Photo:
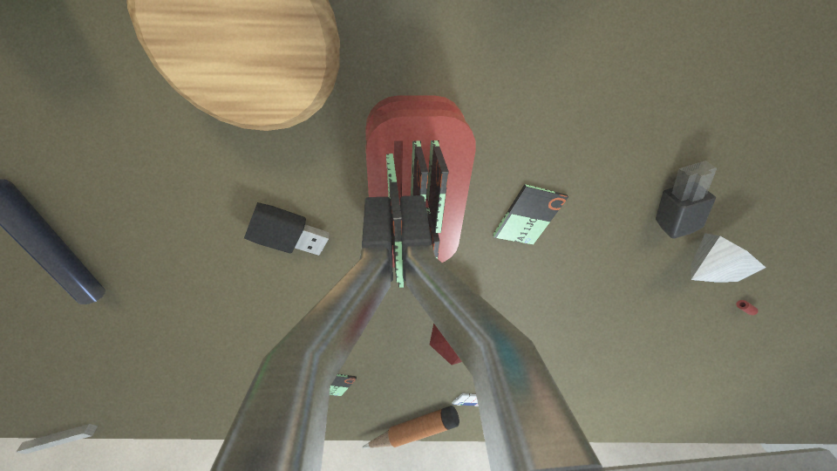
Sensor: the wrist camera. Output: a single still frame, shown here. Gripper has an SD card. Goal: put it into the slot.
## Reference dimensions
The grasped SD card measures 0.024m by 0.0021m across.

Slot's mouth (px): [398, 173]
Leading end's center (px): [391, 185]
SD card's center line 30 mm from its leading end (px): [398, 248]
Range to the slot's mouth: 11.9 cm
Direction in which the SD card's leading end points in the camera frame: [-0.13, -0.67, 0.73]
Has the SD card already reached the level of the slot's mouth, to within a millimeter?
No
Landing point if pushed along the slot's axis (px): [389, 173]
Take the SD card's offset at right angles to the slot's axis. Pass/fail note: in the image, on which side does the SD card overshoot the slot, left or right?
Left
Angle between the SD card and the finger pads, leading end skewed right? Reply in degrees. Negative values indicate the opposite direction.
-2.8
